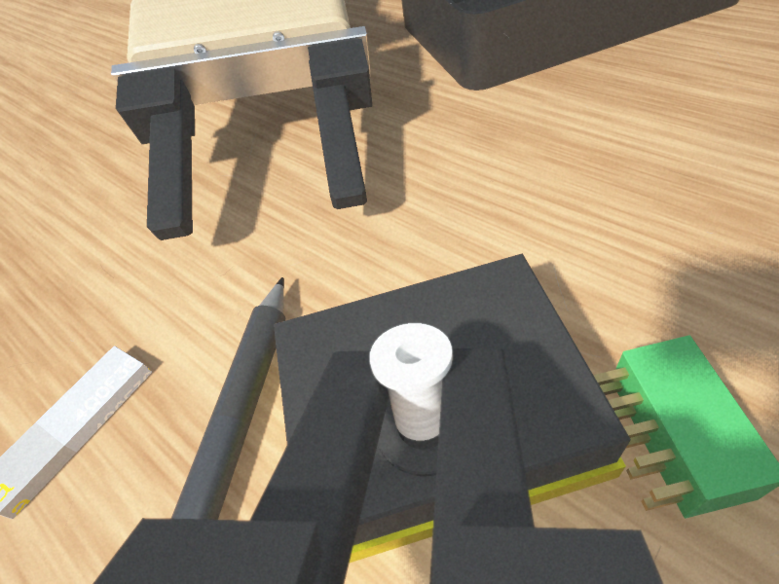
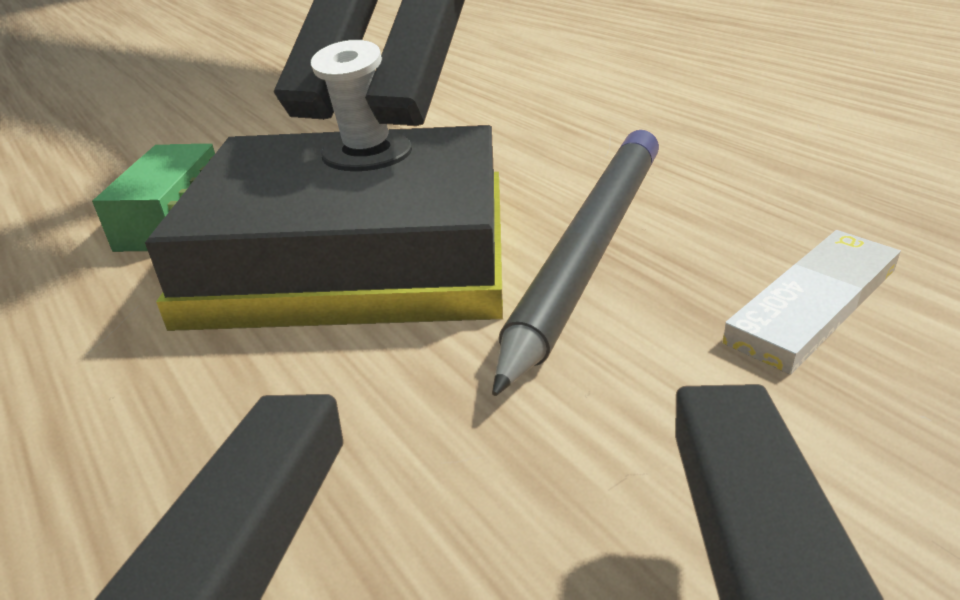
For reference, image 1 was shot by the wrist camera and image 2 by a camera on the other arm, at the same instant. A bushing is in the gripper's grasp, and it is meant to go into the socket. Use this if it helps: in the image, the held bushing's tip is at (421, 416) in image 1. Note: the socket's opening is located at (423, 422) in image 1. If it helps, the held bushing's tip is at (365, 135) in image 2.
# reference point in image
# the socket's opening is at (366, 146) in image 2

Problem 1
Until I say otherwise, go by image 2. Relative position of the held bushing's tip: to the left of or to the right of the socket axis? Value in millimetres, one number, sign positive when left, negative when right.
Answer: -0.2

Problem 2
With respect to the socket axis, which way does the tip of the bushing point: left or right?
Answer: right

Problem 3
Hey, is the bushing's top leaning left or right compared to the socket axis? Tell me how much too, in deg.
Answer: 5° left

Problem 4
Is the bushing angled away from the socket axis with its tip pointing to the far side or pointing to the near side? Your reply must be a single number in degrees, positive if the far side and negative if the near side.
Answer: 10

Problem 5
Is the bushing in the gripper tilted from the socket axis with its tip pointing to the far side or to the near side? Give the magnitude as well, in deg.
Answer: 10° to the far side

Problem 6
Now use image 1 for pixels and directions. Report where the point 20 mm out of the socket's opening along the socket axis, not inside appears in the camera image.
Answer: (415, 385)

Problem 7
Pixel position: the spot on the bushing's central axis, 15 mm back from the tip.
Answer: (414, 377)

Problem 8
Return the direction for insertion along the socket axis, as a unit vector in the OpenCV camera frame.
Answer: [0.13, 0.62, 0.78]

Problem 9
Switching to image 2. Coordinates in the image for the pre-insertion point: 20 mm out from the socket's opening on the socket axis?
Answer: (355, 75)

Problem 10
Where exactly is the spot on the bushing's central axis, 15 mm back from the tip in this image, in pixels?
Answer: (353, 86)

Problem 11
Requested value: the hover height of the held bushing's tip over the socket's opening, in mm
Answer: 3.4

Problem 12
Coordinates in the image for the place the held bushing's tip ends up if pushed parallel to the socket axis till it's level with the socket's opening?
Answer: (366, 146)

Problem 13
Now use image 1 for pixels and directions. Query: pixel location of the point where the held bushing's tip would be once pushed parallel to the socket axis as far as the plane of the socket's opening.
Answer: (422, 422)
